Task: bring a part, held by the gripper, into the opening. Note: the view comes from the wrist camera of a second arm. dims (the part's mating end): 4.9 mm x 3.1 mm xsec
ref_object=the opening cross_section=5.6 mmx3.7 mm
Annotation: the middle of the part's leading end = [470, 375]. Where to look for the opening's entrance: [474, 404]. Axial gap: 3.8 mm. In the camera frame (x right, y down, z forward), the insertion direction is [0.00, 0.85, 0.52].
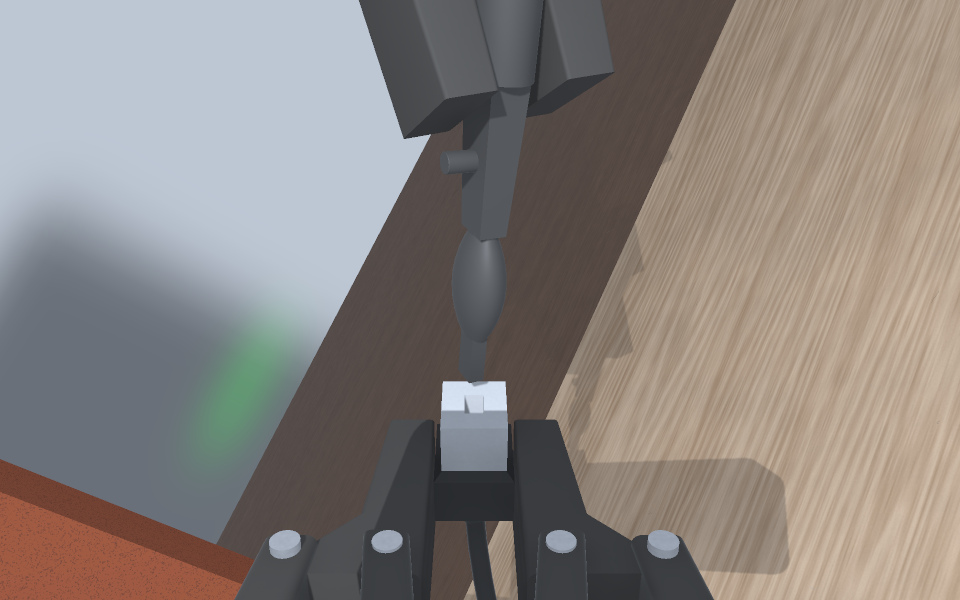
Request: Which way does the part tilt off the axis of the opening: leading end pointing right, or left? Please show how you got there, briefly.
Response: Leading end at [470, 375]
50 mm back along its center line: [493, 120]
If it were straight, that would be at [469, 123]
The difference has a component of 23.5 px right
At about 6.18 px/mm, that's 23.5 / 6.18 = 3.8 mm
Its tail end leans asin(3.8 / 50) = 4° that way, so its leading end points left
Answer: Left
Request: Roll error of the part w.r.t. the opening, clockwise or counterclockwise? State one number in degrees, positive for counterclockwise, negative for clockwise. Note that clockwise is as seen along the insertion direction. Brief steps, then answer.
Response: Across its leading end, its midline runs from [463, 376] to [477, 373]
Matched to the opening, that would run from [462, 374] to [478, 375]
So it's rolled about 26° counterclockwise
Answer: 26
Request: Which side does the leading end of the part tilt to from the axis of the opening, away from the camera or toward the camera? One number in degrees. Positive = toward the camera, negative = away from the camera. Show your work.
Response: If it were straight, the part would be seen about 54° from end-on
It's seen about 56° from end-on
Its tail end leans 56 - 54 = 2° away from the camera, so its leading end points toward the camera
Answer: 2
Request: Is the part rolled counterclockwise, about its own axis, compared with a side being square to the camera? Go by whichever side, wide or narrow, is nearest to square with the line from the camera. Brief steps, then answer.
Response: Across its leading end, its midline runs from [463, 376] to [477, 373]
Square to the camera, that would run from [462, 374] to [478, 376]
So it's rolled about 28° counterclockwise
Answer: Yes
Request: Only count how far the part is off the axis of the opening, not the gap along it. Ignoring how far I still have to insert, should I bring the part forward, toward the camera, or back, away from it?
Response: I should bring it forward.
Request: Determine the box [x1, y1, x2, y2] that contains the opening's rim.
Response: [464, 395, 484, 413]
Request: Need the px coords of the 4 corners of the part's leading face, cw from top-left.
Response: [458, 370], [472, 367], [483, 380], [468, 383]
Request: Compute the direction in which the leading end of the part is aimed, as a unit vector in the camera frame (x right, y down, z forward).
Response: [-0.08, 0.87, 0.48]
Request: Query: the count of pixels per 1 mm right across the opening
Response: 5.2
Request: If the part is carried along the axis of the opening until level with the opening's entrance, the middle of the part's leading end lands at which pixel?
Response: [470, 391]
